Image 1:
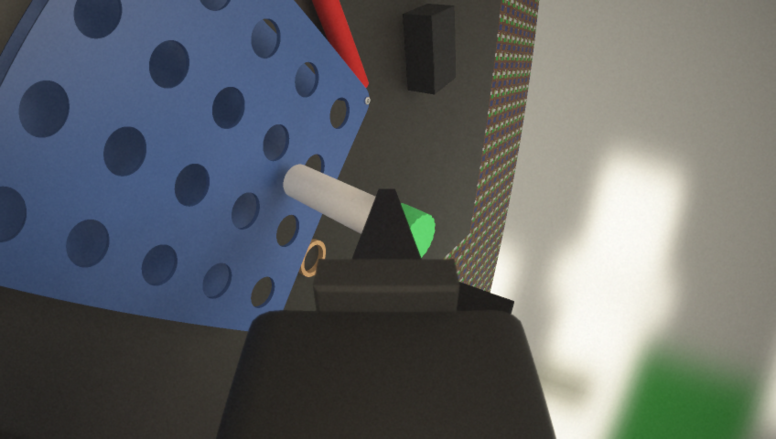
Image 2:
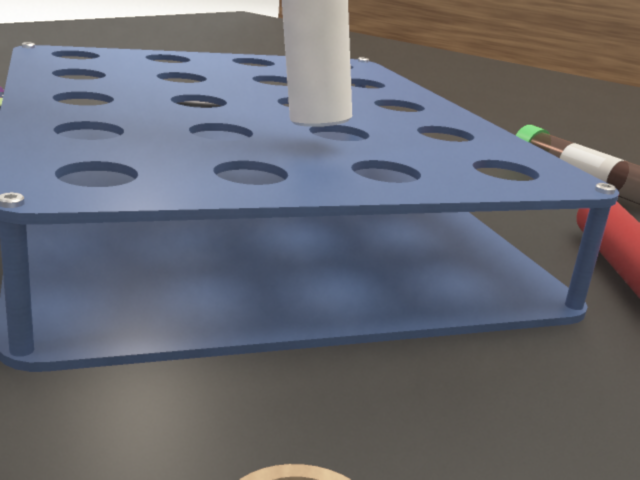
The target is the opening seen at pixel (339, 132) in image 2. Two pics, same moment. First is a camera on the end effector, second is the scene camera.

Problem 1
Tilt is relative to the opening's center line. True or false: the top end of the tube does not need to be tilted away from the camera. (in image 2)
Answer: True
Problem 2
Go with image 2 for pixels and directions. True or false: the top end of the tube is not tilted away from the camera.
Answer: False
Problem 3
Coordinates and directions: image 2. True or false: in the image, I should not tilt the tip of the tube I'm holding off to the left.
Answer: False
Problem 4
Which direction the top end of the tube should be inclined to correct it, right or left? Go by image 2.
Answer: It should be inclined to the right.
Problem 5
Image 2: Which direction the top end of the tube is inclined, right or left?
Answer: It is inclined to the left.
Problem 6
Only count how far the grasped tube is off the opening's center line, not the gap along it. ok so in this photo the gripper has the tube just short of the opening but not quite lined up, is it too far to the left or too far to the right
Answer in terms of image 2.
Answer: too far to the left
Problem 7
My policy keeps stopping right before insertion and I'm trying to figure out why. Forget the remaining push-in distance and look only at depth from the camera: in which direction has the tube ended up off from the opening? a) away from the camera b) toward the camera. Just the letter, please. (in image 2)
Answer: b
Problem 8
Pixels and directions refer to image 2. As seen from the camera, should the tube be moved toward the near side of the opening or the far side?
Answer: far
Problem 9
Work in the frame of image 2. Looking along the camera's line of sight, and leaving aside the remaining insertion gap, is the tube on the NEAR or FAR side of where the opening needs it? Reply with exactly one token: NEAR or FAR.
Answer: NEAR
